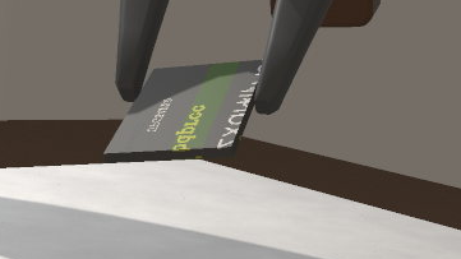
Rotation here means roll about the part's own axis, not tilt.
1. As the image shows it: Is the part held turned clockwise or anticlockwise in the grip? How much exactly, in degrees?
Anticlockwise, 9 deg
